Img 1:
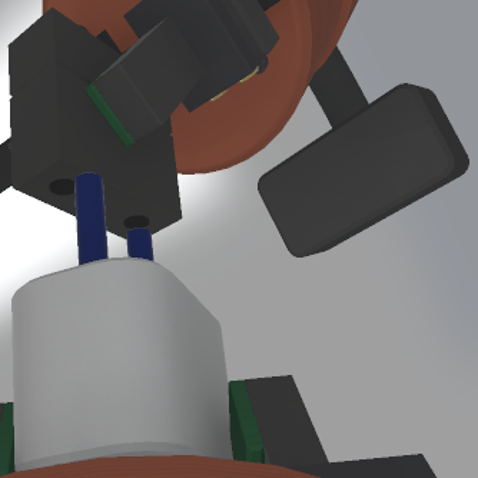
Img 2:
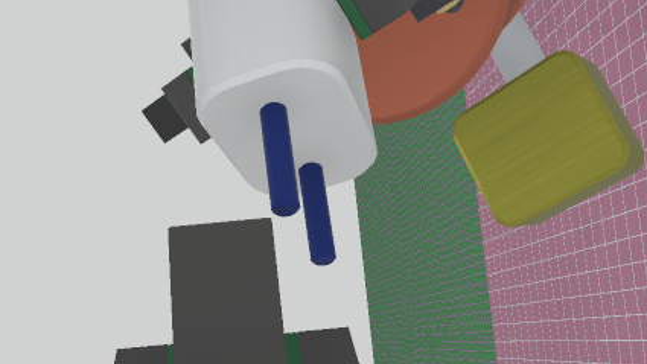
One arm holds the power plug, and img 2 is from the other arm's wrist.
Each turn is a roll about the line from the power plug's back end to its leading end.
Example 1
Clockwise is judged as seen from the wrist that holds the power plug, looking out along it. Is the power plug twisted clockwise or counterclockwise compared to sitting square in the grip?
counterclockwise
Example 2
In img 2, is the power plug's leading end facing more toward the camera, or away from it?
toward
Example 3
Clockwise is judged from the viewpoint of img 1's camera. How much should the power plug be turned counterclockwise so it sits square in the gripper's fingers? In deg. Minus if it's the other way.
-21
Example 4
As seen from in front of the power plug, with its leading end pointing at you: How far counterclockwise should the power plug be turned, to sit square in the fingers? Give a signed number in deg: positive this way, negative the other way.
+21
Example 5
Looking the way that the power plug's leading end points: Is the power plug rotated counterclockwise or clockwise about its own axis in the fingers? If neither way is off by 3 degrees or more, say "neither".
counterclockwise
